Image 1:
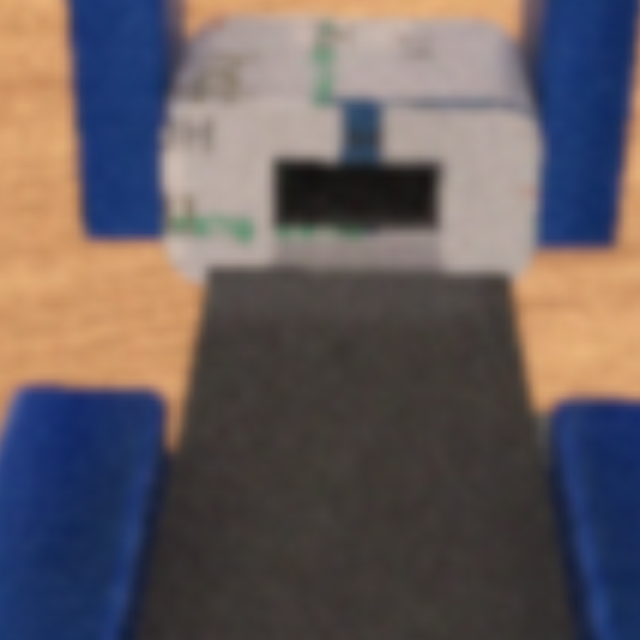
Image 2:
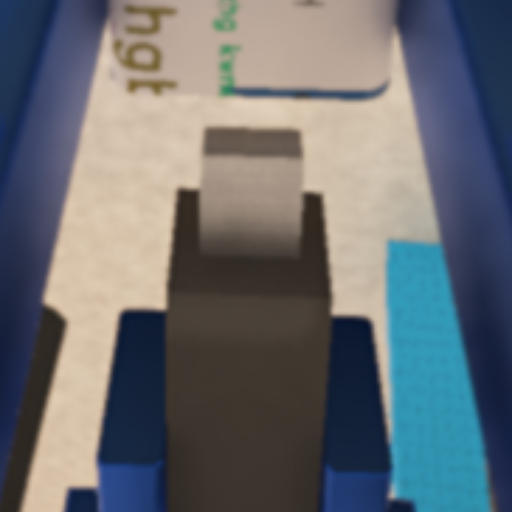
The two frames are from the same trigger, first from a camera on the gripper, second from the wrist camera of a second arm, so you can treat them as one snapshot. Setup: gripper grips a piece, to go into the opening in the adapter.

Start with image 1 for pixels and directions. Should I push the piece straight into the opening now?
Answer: Yes. It's lined up and straight, so guide it straight in.
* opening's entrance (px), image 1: (357, 195)
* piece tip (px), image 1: (357, 267)
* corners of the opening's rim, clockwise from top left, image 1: (281, 165), (434, 168), (432, 225), (280, 222)
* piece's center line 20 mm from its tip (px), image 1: (356, 387)
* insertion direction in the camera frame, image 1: [0.02, -0.40, 0.92]
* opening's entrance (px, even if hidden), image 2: (255, 48)
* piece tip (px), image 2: (252, 141)
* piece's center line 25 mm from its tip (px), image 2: (248, 280)
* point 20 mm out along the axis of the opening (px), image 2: (251, 170)
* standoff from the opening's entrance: 15.0 mm
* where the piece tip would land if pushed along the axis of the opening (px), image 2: (255, 48)
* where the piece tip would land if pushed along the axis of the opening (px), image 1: (357, 194)
